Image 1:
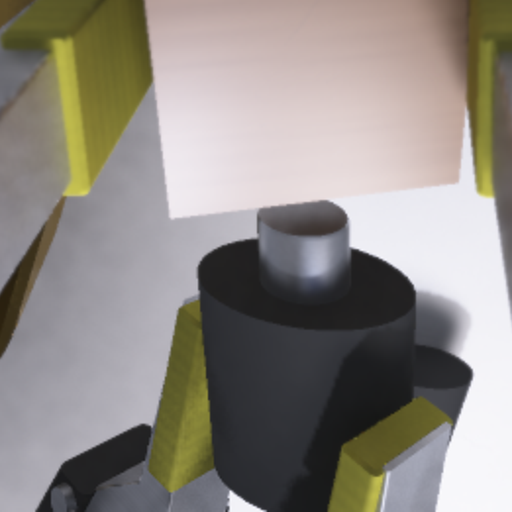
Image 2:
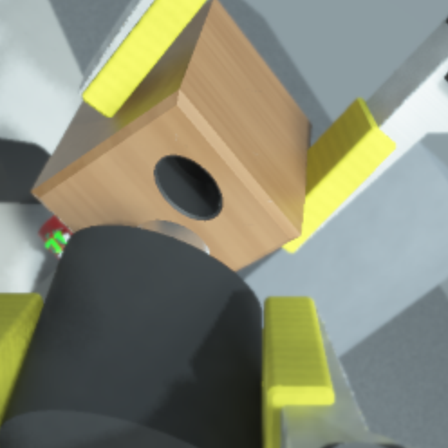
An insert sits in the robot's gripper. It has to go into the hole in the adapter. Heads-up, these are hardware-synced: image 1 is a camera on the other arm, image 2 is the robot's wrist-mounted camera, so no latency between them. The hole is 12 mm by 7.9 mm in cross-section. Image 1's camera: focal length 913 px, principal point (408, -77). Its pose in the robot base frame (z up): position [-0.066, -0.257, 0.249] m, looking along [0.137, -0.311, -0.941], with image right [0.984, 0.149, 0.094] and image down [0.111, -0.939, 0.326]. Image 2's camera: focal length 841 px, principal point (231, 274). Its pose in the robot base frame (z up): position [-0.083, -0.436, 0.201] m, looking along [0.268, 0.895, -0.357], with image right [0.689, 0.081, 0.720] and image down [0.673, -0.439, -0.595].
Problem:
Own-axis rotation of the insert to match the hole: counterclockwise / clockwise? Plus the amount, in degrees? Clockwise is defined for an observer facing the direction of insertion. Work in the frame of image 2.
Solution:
Clockwise, 24.4°
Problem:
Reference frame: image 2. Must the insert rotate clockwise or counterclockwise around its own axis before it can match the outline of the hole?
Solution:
Clockwise
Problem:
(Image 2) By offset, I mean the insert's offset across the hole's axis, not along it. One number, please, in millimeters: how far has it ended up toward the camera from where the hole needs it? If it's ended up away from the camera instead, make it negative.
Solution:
-2 mm
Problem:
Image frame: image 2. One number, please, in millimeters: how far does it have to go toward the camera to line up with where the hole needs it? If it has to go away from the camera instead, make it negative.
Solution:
+2 mm
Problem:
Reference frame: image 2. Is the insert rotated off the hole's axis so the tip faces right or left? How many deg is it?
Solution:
Left, 4.1°
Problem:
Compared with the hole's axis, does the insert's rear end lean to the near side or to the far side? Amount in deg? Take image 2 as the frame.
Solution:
Near side, 5.6°
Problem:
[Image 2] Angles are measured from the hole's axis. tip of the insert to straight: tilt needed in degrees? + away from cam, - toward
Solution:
-5.6°
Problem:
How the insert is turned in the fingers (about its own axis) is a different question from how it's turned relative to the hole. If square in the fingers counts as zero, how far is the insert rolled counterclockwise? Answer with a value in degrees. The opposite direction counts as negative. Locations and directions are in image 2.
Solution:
-28.3
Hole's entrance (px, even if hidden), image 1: (291, 153)
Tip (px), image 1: (303, 215)
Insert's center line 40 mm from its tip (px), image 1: (310, 447)
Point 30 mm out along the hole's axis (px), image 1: (296, 327)
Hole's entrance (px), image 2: (188, 188)
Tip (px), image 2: (172, 245)
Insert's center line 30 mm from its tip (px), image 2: (149, 384)
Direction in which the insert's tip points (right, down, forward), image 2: [0.03, -0.56, 0.83]
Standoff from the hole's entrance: 12 mm
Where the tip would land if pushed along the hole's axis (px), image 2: (185, 199)
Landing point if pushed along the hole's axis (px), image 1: (301, 141)
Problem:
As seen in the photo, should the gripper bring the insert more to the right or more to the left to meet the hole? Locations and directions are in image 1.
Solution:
It should bring it more to the left.
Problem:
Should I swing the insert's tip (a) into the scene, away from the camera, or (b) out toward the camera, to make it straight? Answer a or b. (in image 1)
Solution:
b
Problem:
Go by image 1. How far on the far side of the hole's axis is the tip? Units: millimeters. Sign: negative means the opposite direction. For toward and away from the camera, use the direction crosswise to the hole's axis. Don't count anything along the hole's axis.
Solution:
+2
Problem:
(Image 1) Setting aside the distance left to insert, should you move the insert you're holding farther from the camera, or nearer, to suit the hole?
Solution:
Nearer
